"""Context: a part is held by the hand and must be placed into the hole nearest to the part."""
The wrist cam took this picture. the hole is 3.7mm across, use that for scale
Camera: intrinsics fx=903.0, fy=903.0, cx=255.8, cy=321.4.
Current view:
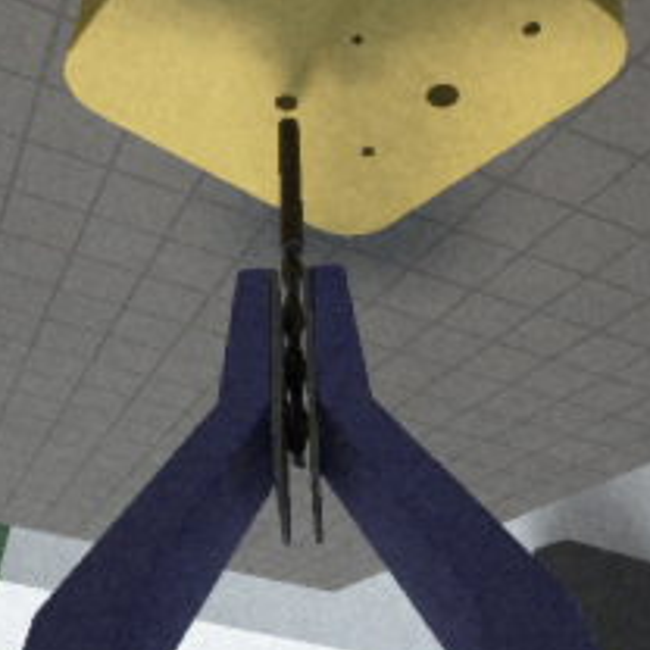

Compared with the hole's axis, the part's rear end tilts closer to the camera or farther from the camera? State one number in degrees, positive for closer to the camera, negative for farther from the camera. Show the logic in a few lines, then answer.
Leading end at [288, 123]
50 mm back along its center line: [296, 382]
If it were straight, that would be at [257, 410]
The difference has a component of 26.5 px closer to the camera
At about 3.38 px/mm, that's 26.5 / 3.38 = 7.8 mm
Its rear end leans asin(7.8 / 50) = 9° that way, so its leading end points farther from the camera
Answer: +9

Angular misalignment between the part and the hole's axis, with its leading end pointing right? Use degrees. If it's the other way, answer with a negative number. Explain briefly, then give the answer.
Leading end at [288, 123]
50 mm back along its center line: [296, 382]
If it were straight, that would be at [257, 410]
The difference has a component of 34.8 px right
At about 7.85 px/mm, that's 34.8 / 7.85 = 4.4 mm
Its rear end leans asin(4.4 / 50) = 5° that way, so its leading end points left
Answer: -5

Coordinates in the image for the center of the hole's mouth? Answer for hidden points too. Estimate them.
[286, 103]

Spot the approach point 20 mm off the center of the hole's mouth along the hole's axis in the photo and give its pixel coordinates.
[275, 202]

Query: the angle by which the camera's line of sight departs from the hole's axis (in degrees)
46

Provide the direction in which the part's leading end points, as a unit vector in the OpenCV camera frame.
[0.00, -0.78, 0.63]

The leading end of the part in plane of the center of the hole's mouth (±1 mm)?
no

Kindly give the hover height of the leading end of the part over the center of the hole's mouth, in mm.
4.3

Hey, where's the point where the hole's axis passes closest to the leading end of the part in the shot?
[284, 123]

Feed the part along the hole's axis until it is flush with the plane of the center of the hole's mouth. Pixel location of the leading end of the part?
[290, 104]
